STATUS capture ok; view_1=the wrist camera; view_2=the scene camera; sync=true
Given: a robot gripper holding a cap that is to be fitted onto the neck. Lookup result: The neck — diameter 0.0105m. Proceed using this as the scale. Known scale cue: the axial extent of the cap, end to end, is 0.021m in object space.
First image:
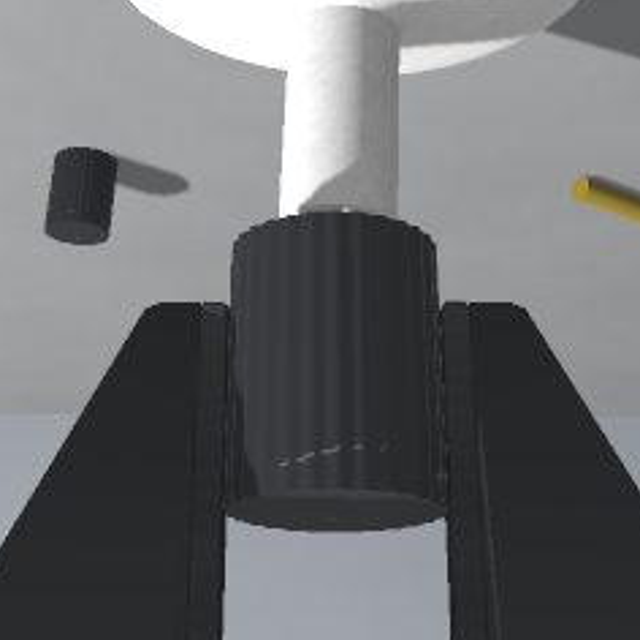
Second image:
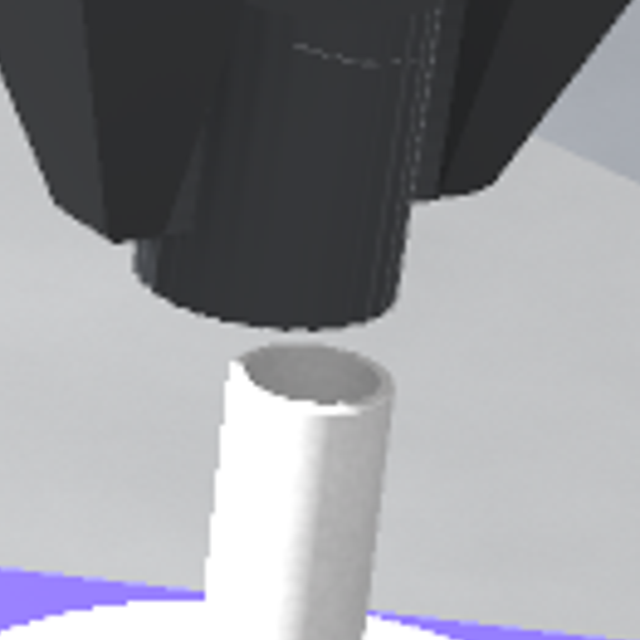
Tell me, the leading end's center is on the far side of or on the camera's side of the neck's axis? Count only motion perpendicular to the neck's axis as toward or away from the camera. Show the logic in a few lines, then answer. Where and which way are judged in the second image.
The second image: leading end at (265, 279), neck at (312, 376)
The first image: leading end at (334, 251), neck at (337, 227)
Let g be the gap along the axis, d the offset away from the second image's camera, and s the offset to the right in the second image
s ≈ -3.7 mm
In the second image it looks 5.9 mm out along the axis: 0.91 g + 0.41 d = 5.9
In the first image it looks 2.0 mm out along the axis: 0.93 g - 0.3 d + 0.23 s = 2.0
Solving: g = 4.5 mm, d = 4.4 mm
Final answer: far side
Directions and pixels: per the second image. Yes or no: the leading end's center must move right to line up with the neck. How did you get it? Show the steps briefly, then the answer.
Leading end at (265, 279), neck at (312, 376)
Gap along the axis ≈ 4.5 mm
Pushed straight on, it lands at (258, 342)
Its miss has a component of 57.8 px left
Scale that way ≈ 15.79 px/mm
Offset = 57.8 / 15.79 = 3.7 mm
Final answer: yes
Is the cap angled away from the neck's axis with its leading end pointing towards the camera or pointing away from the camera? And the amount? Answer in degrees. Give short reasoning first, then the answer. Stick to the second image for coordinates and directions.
If it were straight, the cap would be seen about 67° from end-on
It's seen about 68° from end-on
Its rear end leans 68 - 67 = 1° away from the camera, so its leading end points towards the camera
Final answer: 1° towards
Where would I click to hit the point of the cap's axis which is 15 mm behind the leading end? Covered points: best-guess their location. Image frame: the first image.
(335, 434)
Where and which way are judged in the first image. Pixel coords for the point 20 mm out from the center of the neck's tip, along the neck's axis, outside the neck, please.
(330, 457)
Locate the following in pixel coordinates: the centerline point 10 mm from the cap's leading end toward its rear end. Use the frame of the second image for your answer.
(286, 134)
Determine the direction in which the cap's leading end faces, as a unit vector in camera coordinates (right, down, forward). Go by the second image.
[-0.19, 0.93, 0.31]
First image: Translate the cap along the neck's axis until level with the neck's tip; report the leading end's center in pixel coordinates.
(335, 201)
